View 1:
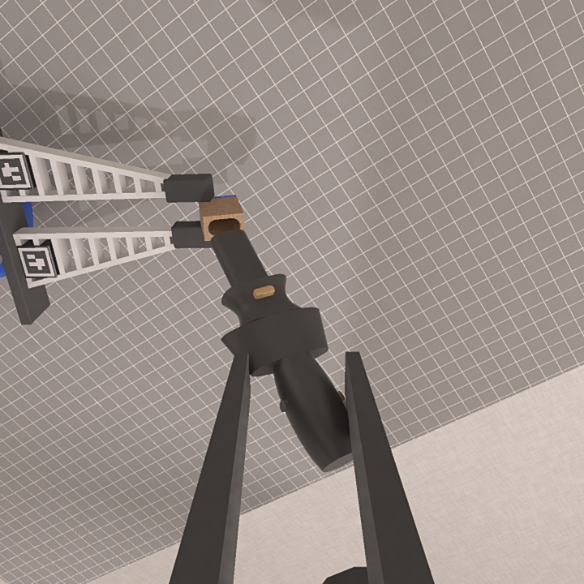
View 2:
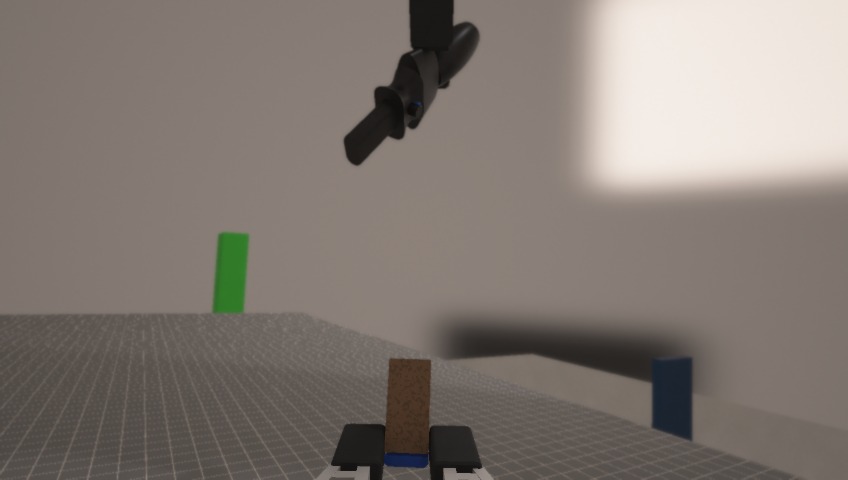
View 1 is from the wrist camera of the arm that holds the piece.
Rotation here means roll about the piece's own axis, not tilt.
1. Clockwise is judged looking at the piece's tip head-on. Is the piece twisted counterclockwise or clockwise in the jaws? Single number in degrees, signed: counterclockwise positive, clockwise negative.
15
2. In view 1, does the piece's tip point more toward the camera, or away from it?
away
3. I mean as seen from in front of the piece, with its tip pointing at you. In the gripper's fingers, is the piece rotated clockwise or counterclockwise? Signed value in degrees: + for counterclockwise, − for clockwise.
15
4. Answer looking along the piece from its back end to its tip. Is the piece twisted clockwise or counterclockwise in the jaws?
clockwise
